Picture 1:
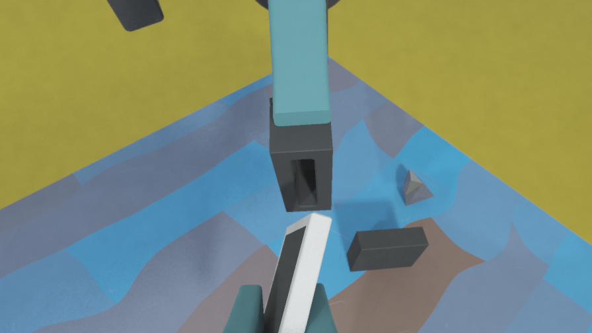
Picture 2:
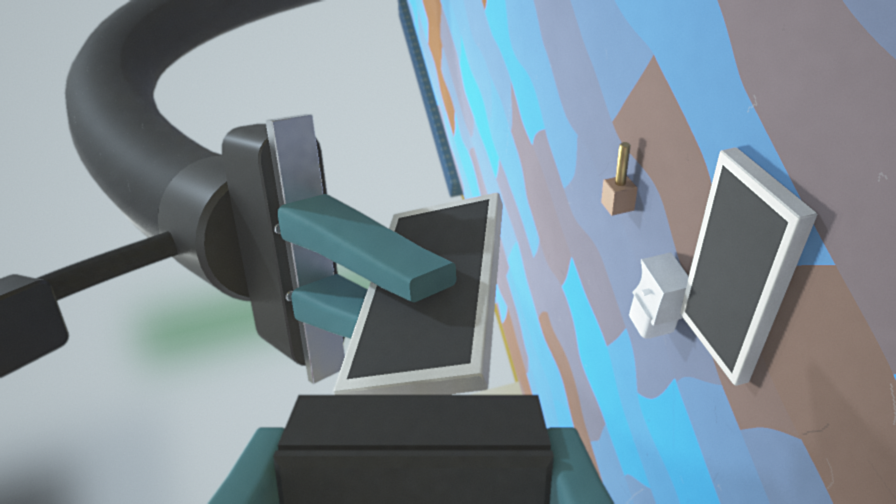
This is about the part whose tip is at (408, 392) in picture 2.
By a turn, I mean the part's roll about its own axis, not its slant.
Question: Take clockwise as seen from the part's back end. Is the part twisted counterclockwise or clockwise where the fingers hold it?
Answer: Clockwise
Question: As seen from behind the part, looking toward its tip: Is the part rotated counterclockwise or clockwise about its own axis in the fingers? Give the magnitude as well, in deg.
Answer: Clockwise, 13°
